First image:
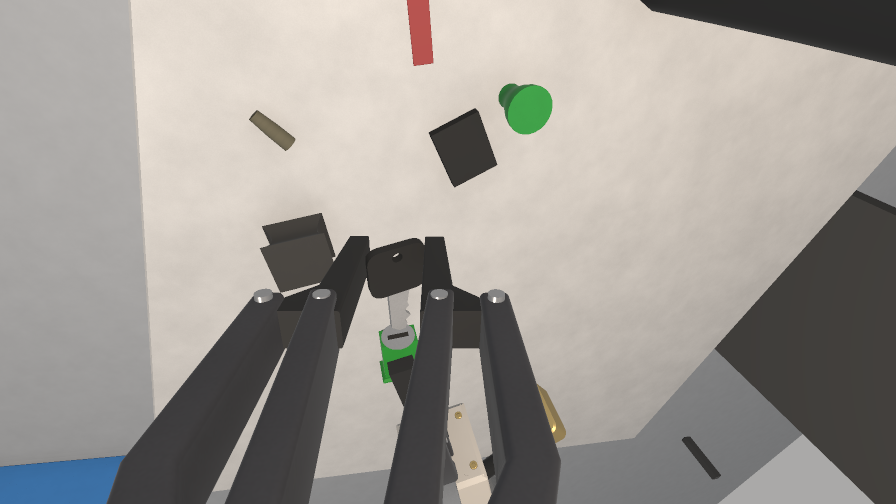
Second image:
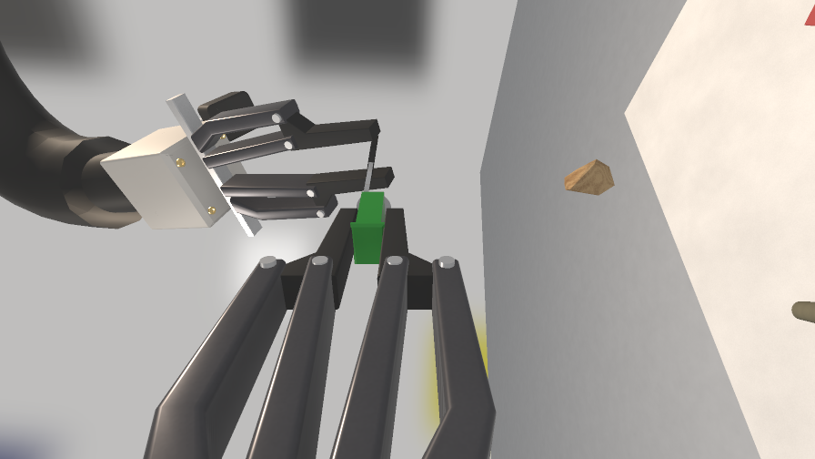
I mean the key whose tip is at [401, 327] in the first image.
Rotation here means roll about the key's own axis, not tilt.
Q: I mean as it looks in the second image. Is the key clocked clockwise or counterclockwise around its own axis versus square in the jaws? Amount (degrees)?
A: Clockwise, 25°
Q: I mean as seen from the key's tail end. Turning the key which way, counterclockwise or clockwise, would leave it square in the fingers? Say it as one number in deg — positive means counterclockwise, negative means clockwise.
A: -25
